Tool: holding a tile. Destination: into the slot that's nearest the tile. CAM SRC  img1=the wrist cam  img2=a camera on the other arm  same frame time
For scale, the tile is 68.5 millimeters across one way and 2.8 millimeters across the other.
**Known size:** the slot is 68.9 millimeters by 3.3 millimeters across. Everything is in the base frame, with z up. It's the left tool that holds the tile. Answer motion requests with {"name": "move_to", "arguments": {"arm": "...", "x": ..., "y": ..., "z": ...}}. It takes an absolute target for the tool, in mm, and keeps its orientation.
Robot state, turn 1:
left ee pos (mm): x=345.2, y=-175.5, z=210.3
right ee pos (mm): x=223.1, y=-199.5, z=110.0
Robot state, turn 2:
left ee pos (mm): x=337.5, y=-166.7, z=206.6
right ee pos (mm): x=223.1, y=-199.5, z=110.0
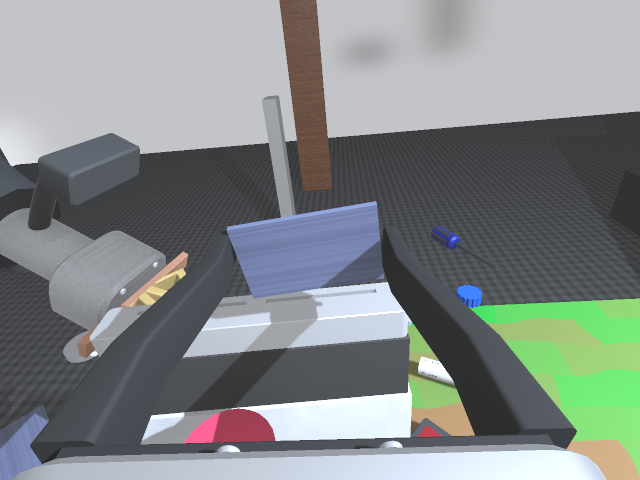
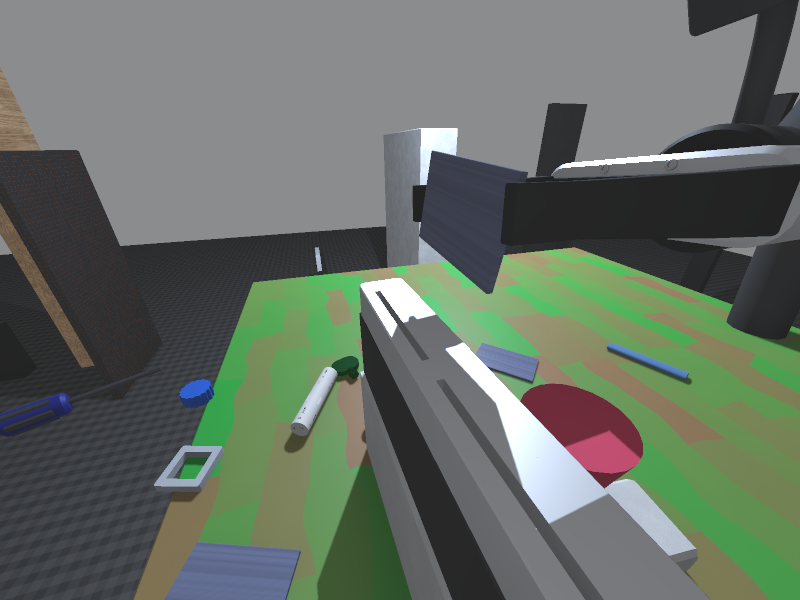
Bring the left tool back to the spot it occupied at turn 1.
{"name": "move_to", "arguments": {"arm": "left", "x": 345.2, "y": -175.5, "z": 210.3}}
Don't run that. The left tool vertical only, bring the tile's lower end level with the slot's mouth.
{"name": "move_to", "arguments": {"arm": "left", "x": 337.5, "y": -166.7, "z": 179.5}}
